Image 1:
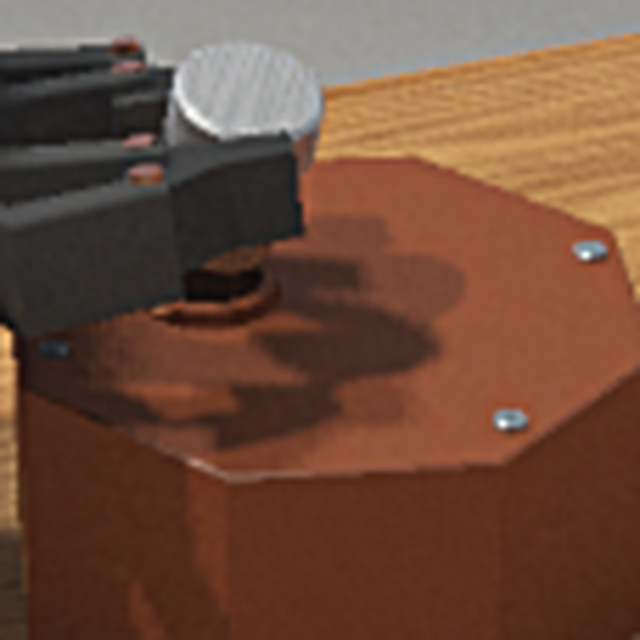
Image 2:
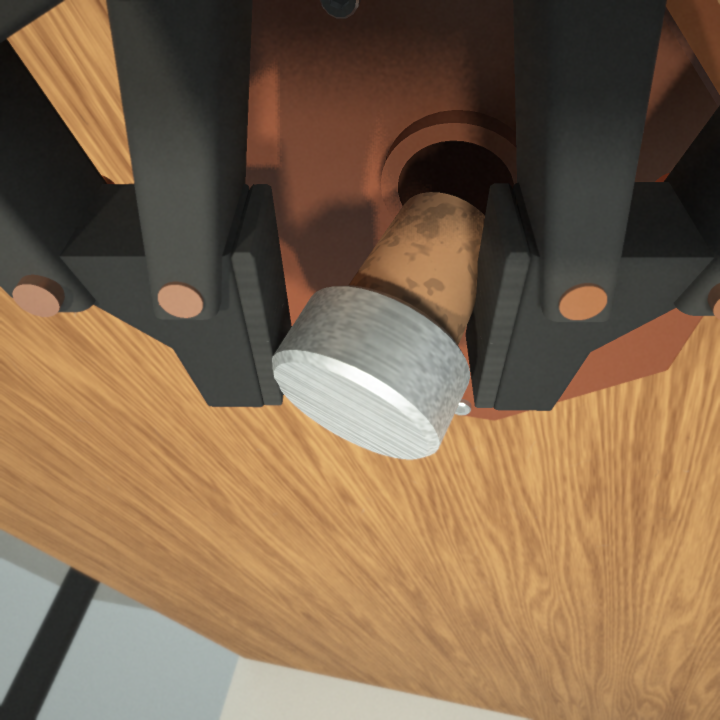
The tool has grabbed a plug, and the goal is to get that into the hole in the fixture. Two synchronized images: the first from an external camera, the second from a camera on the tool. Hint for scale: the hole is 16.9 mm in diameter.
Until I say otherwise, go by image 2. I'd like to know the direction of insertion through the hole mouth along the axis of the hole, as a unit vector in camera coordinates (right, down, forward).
[0.22, -0.79, 0.56]

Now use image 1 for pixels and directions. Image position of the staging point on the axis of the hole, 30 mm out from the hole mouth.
(207, 104)

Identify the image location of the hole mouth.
(208, 276)

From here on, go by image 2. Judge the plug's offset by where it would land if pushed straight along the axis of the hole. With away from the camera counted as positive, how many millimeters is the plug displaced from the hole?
1.9 mm

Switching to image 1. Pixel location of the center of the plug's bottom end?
(220, 237)

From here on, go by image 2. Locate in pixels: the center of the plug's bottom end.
(447, 233)

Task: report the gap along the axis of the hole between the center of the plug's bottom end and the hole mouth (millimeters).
6.8 mm

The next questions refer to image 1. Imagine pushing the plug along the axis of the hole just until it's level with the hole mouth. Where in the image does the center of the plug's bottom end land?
(220, 276)

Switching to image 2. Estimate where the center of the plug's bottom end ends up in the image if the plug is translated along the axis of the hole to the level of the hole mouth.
(454, 202)

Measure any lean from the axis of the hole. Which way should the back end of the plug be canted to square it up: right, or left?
It should be canted right.

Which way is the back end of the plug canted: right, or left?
It's canted left.

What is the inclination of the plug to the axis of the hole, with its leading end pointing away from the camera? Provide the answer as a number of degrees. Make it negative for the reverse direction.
-8.9

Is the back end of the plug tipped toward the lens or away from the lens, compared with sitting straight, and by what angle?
Away from the lens, 8.9°

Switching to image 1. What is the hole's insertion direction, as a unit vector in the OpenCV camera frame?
[-0.04, 0.87, 0.50]

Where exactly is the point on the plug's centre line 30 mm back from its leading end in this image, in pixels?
(250, 93)

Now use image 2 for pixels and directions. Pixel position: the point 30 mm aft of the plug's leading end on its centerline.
(352, 407)

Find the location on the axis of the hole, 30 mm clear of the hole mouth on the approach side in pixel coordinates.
(422, 352)

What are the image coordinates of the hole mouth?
(454, 192)
